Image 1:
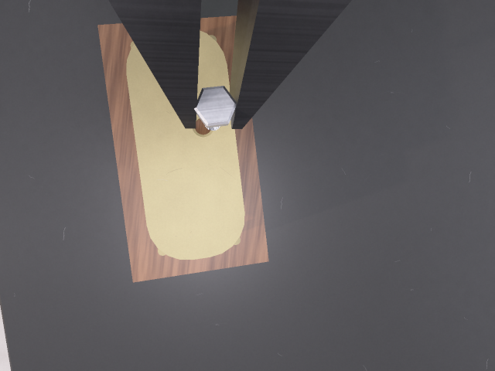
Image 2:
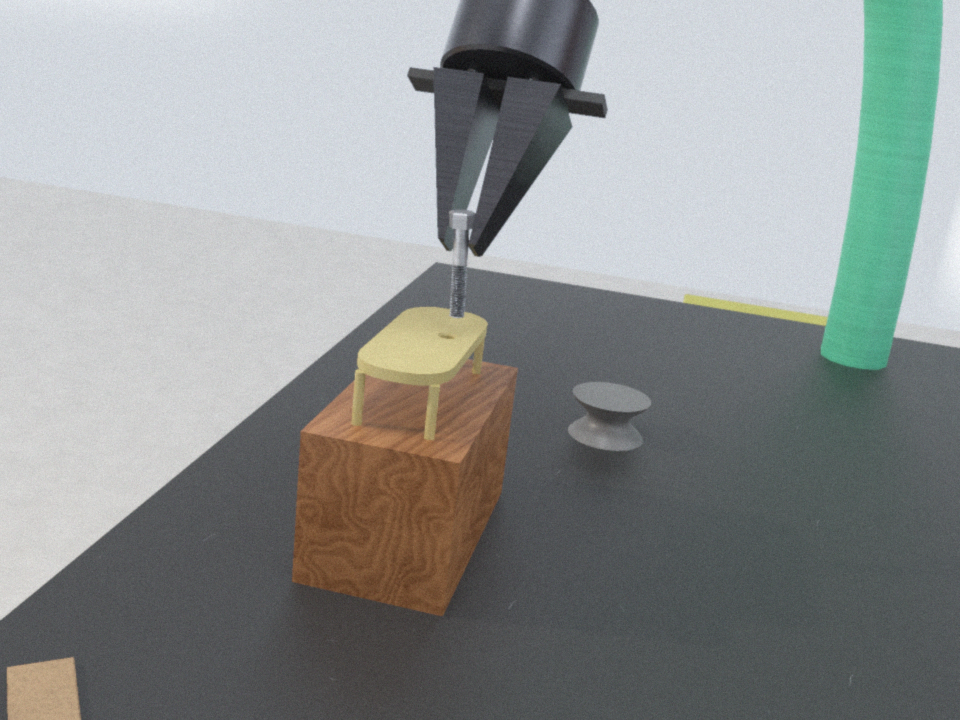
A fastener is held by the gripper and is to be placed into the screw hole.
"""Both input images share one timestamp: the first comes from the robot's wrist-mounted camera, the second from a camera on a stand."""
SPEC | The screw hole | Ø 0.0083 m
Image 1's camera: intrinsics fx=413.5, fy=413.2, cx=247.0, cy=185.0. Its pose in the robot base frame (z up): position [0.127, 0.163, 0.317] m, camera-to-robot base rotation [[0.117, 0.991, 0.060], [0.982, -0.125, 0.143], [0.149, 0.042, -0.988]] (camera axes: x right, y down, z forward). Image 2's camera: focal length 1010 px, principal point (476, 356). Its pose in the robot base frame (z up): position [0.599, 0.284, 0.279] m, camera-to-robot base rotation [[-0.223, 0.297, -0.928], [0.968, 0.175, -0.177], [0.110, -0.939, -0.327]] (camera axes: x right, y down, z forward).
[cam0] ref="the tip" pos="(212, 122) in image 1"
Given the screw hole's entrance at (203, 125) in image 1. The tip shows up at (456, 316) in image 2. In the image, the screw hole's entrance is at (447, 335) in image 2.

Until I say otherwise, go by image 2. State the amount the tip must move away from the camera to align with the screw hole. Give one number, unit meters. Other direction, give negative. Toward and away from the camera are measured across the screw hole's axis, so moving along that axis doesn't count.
0.0007

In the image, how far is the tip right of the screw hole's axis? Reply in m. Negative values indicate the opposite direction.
0.0038
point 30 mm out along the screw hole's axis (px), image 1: (206, 118)
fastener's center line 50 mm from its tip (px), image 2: (462, 221)
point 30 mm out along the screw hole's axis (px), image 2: (453, 280)
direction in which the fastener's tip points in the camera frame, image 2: [-0.06, 0.94, 0.32]
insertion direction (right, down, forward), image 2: [-0.11, 0.94, 0.33]
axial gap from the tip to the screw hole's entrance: 0.0113 m
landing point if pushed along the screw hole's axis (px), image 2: (454, 336)
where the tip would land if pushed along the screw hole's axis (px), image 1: (211, 124)

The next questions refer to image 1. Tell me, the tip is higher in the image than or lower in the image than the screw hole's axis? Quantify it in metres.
higher, 0.0006 m
